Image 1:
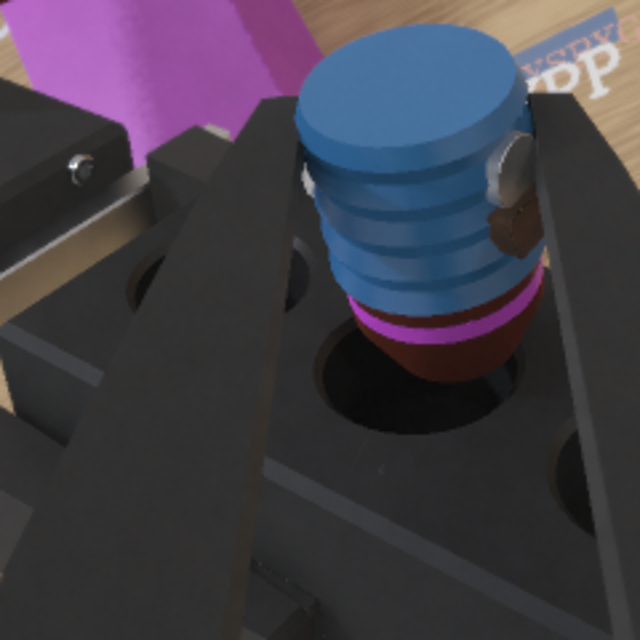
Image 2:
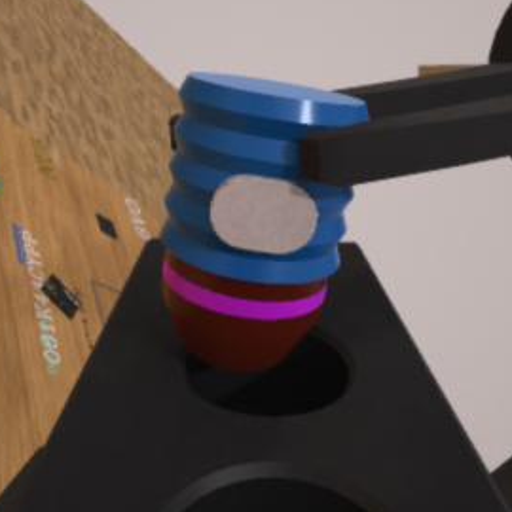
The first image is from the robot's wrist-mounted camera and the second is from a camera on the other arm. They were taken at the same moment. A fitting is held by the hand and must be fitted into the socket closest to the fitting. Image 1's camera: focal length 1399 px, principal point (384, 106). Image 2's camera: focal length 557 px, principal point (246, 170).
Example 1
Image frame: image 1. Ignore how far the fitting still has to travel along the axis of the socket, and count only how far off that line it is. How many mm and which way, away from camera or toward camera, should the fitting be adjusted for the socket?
2.2 mm toward the camera.
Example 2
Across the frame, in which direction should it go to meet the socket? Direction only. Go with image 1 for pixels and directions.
left
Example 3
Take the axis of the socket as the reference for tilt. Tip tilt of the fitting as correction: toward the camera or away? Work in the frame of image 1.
As correction, the tip should be tilted 5° toward the camera.
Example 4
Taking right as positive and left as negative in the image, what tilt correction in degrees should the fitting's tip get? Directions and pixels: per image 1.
-6°
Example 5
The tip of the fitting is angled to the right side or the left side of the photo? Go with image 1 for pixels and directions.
It is angled to the right side.
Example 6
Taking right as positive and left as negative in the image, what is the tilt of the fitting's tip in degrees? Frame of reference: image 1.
6°
